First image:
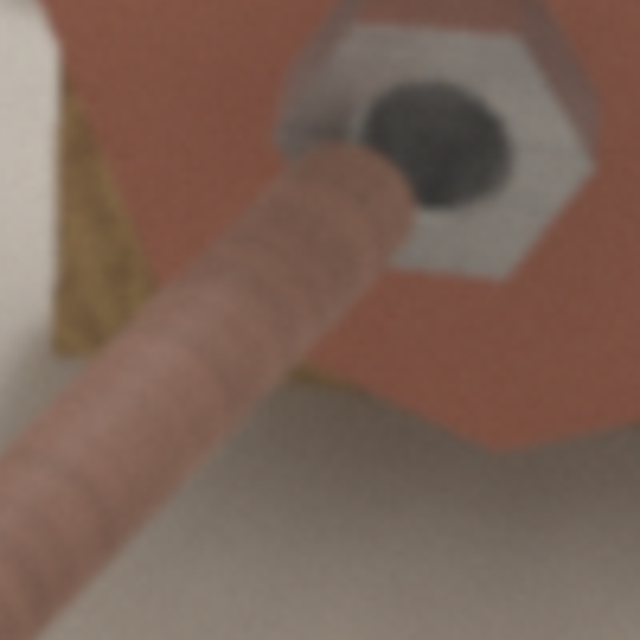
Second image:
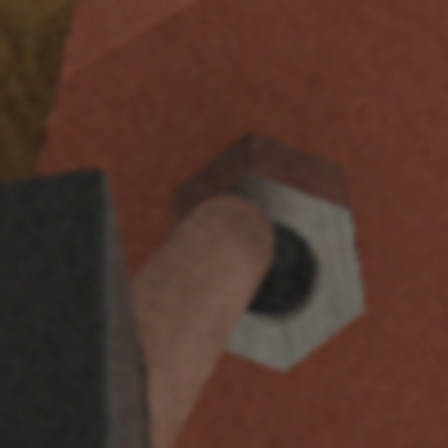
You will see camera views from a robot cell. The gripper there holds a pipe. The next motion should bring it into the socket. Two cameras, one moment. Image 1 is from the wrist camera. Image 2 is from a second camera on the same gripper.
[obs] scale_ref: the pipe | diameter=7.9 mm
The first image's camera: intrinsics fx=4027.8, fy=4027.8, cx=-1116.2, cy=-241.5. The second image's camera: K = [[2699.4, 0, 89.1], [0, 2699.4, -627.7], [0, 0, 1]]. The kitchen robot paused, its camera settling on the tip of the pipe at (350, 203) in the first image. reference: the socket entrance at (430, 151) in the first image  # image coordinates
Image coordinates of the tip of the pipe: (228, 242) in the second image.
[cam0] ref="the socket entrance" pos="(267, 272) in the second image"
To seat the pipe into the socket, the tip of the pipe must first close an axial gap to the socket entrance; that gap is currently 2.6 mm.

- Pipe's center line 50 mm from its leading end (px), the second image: (168, 327)

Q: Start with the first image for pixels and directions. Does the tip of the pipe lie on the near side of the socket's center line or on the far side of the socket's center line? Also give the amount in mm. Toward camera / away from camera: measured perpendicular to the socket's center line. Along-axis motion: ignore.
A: Far side, 3.2 mm
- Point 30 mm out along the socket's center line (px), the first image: (393, 377)
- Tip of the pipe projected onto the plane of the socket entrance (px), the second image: (228, 230)
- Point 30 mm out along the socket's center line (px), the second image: (270, 435)
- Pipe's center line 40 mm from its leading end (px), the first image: (60, 500)

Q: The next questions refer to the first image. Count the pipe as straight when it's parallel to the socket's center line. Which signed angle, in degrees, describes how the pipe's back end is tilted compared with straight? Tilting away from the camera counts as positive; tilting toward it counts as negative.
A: +4°

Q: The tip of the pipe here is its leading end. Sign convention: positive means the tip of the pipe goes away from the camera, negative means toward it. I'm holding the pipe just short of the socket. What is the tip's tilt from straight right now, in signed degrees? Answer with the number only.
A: -4

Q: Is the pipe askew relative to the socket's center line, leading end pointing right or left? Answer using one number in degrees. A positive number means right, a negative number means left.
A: 16
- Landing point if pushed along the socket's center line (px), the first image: (353, 185)
